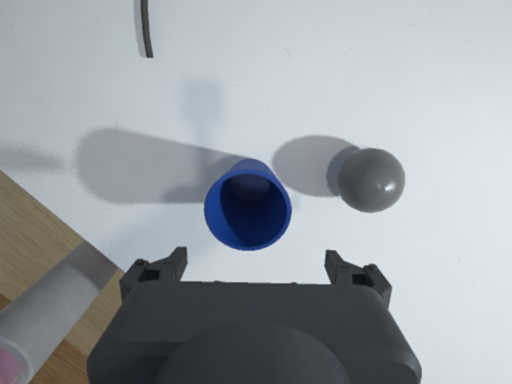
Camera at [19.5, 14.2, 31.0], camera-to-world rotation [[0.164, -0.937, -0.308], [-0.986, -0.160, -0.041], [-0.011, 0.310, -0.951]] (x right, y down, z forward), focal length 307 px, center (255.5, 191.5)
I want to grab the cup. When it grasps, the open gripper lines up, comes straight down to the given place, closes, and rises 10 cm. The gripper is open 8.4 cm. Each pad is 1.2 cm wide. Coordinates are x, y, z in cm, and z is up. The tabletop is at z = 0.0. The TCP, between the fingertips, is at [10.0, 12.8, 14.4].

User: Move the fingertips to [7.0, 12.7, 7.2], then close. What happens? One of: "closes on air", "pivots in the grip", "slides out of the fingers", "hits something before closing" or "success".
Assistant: slides out of the fingers

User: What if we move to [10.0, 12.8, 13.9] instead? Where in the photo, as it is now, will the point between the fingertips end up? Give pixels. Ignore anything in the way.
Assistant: [255, 252]

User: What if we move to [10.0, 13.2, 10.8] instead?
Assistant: [251, 230]

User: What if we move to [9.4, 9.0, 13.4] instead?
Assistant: [311, 265]

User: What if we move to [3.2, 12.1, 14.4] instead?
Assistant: [250, 345]

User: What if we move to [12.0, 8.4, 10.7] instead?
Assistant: [321, 215]

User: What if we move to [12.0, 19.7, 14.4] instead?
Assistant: [144, 209]

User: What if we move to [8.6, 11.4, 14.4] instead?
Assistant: [274, 279]

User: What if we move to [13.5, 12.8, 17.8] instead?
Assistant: [267, 229]
